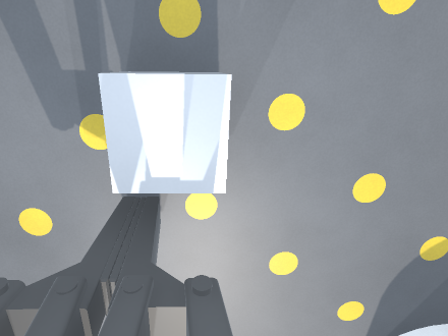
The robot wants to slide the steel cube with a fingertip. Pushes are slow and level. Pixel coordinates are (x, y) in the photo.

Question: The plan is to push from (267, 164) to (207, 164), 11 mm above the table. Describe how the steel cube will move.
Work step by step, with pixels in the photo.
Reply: In the photo, it goes mostly left.
The center of mass is at (172, 125).
The push's line passes below the center of mass.
Pushing left, below the center of mass, turns it clockwise.
Answer: It slides, and turns clockwise by about 25° (seen from above).
